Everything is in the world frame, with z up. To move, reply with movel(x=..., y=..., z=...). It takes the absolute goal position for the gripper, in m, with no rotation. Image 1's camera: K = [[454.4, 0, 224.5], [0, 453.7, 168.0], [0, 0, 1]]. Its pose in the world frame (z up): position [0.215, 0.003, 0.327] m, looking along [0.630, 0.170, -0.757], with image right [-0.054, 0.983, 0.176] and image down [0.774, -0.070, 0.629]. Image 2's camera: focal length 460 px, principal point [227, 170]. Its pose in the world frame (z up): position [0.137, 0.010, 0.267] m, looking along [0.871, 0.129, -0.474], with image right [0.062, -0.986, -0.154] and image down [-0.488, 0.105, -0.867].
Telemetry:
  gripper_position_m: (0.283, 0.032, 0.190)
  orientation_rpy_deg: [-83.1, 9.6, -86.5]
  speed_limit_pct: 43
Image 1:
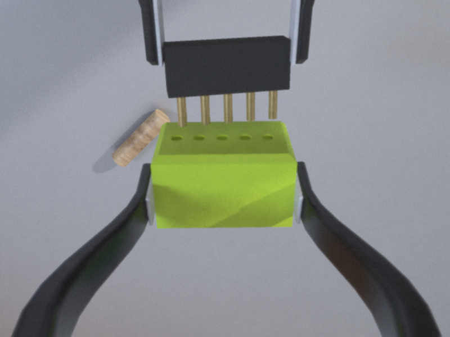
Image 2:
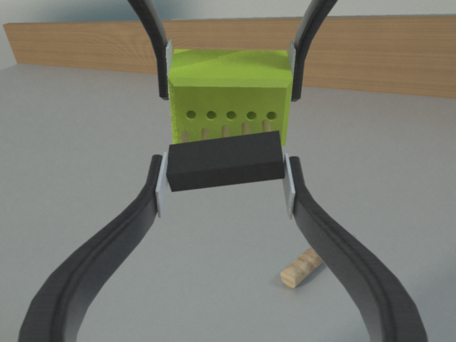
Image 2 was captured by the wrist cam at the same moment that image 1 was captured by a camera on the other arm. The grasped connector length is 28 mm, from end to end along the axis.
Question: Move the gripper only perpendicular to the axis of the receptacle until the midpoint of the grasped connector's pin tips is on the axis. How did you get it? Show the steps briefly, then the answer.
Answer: Now at (0.283, 0.032, 0.190)
Move by (0.000, -0.003, 0.002)
x: 0.283 + 0.000 = 0.283
y: 0.032 - 0.003 = 0.029
z: 0.190 + 0.002 = 0.192
Answer: movel(x=0.283, y=0.029, z=0.192)
